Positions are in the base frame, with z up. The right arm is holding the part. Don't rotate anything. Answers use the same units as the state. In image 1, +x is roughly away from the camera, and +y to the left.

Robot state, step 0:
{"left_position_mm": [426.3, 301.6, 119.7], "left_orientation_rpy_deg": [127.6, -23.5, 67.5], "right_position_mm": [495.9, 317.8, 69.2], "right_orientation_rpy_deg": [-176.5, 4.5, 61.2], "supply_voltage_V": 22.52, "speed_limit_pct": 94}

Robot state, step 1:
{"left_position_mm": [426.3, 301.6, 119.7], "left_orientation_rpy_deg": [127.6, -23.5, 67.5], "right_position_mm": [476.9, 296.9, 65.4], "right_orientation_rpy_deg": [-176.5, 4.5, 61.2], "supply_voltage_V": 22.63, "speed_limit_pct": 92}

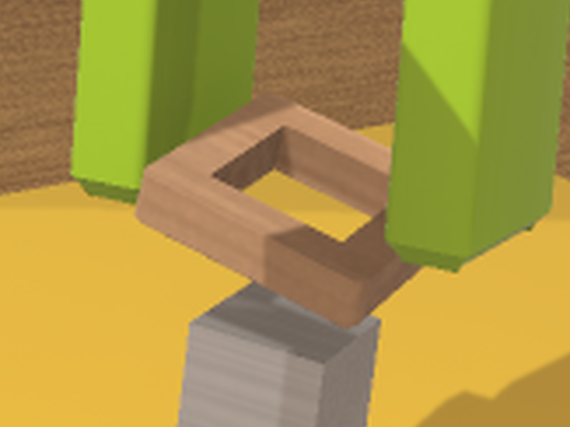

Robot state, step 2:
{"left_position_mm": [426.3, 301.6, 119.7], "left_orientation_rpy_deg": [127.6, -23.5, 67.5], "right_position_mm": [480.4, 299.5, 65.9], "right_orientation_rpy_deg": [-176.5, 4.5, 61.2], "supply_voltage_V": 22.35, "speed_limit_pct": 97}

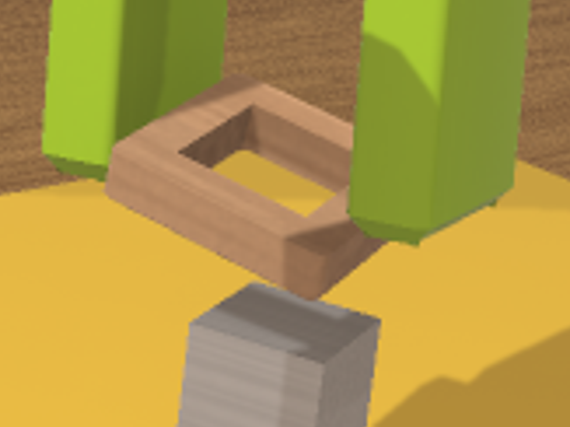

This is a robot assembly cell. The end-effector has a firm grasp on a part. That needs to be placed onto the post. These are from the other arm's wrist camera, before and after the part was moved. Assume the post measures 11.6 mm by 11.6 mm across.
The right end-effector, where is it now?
[480.4, 299.5, 65.9]
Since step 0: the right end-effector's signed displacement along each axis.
[-15.5, -18.3, -3.3]
